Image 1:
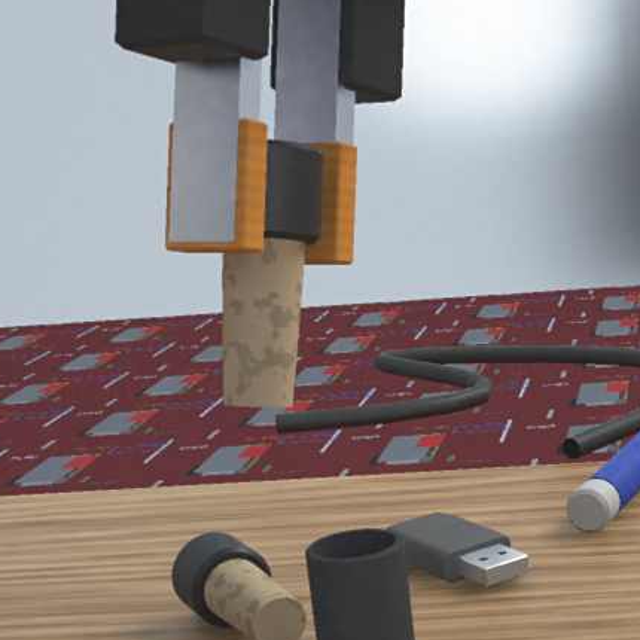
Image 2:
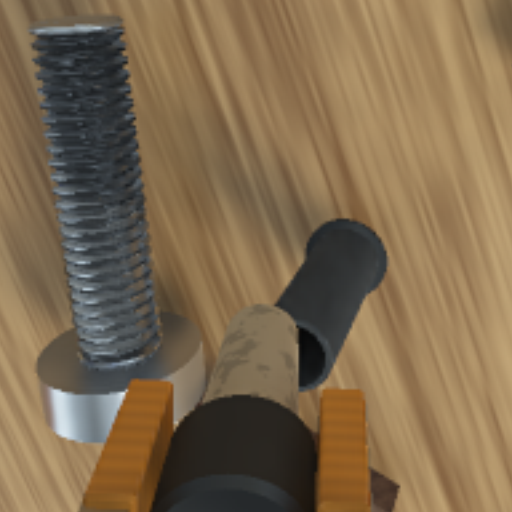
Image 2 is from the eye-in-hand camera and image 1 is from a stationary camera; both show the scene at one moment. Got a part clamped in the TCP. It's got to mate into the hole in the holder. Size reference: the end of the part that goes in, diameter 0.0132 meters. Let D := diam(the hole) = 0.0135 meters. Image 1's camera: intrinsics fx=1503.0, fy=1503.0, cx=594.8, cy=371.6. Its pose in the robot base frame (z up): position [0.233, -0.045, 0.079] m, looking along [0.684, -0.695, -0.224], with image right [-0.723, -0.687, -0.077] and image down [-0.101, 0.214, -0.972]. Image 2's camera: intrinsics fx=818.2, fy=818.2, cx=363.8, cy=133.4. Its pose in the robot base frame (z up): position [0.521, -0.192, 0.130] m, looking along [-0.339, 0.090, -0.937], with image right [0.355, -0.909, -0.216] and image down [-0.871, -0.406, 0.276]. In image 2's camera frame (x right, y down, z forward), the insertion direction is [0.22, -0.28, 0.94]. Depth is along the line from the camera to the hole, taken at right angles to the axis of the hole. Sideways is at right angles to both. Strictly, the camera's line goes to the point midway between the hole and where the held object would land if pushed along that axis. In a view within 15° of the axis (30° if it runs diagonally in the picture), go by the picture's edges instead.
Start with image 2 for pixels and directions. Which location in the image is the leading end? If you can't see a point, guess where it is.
(262, 335)

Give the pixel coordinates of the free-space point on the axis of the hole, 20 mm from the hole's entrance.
(255, 419)

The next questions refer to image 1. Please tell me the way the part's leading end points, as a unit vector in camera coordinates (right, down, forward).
[-0.04, 1.00, 0.00]

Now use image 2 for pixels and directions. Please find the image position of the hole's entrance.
(291, 355)

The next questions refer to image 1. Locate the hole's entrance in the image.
(354, 544)

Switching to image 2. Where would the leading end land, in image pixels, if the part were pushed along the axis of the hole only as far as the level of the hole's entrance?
(302, 274)

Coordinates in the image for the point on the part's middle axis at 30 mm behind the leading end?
(241, 467)

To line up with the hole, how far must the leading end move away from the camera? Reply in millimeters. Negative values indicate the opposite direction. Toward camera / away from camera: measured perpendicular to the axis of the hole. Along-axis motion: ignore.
+16.4

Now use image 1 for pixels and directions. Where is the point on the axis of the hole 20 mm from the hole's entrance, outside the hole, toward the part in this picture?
(340, 426)

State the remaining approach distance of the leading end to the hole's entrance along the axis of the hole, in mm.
22.2 mm

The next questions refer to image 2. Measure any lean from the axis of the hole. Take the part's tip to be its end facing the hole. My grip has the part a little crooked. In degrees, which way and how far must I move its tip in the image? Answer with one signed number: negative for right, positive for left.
-13.2°

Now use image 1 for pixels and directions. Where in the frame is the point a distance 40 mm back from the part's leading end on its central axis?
(267, 165)

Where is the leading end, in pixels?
(258, 405)

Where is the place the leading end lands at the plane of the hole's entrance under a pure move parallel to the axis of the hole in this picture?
(274, 532)

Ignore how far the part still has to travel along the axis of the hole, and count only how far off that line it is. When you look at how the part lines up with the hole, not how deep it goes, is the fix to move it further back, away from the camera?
No

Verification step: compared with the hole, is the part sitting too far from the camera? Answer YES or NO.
YES

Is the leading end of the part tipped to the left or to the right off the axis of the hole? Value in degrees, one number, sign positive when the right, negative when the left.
-9.1

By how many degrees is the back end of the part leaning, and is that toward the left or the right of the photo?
9.1°, toward the right.
